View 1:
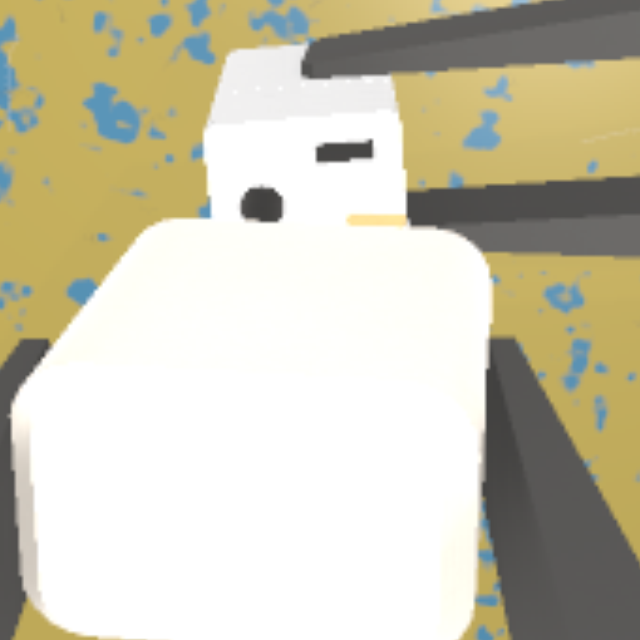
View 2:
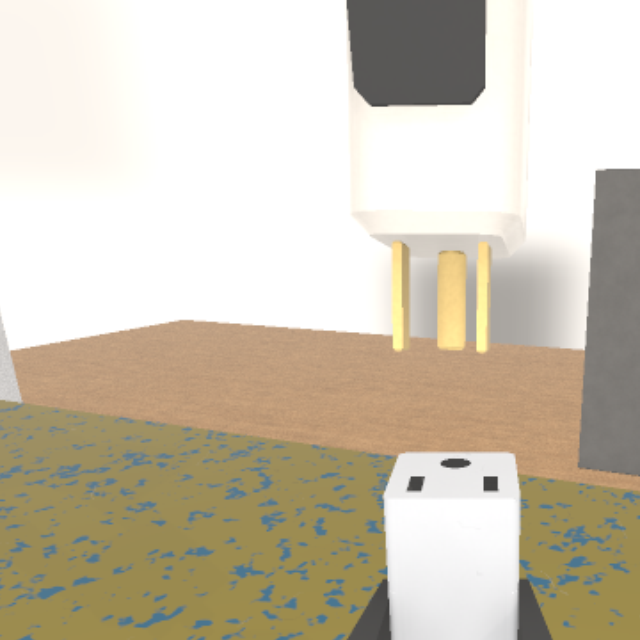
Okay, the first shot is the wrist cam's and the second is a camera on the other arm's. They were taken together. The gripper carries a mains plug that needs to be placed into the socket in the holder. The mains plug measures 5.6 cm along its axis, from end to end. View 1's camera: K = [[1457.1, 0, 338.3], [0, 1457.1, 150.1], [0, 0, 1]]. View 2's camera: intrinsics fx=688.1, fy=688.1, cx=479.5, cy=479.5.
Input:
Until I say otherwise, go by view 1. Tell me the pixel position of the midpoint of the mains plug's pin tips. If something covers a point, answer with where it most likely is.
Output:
(331, 271)
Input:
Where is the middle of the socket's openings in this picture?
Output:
(308, 203)
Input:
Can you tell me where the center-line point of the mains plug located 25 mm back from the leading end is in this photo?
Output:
(297, 363)
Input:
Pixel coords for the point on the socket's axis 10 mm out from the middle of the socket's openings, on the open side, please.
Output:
(307, 229)
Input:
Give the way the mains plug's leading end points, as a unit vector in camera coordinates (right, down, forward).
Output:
[0.13, -0.27, 0.95]
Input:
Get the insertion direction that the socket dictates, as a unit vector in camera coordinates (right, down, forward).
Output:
[-0.01, -0.28, 0.96]
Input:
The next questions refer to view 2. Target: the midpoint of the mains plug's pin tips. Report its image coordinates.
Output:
(446, 350)
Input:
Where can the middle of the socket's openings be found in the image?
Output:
(454, 473)
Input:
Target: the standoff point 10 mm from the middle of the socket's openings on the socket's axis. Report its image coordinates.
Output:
(453, 418)
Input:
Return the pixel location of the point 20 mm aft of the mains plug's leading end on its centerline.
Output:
(447, 220)
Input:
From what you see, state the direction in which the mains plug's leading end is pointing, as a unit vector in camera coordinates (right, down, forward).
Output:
[-0.02, 0.98, 0.21]
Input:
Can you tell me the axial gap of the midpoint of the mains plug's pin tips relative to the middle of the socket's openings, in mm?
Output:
22.2
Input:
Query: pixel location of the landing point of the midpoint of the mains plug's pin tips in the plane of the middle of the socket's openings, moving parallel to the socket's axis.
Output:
(448, 478)
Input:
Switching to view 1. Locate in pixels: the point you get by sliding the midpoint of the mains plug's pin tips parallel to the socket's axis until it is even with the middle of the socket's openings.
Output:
(330, 207)
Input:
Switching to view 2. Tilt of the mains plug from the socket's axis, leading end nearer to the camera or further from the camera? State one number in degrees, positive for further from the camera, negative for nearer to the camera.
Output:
-7.6
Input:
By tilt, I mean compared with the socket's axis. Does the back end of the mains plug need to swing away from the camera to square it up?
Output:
No
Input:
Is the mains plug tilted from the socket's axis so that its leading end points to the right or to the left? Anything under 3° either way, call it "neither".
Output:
neither
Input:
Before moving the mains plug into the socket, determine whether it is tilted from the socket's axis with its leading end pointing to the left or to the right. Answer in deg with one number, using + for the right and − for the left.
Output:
-1.6
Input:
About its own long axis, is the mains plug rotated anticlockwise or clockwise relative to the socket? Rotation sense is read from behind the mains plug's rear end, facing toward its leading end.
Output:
clockwise
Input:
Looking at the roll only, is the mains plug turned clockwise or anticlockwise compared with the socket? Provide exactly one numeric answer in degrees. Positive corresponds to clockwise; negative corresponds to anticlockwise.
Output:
4.8
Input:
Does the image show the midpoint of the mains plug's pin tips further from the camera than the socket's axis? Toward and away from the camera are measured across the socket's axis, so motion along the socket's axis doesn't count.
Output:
no
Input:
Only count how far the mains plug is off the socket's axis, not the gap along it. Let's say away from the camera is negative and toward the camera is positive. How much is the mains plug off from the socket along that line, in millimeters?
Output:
+2.7 mm
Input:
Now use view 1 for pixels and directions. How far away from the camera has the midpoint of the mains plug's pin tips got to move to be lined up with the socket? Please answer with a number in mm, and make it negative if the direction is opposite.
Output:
-0.6
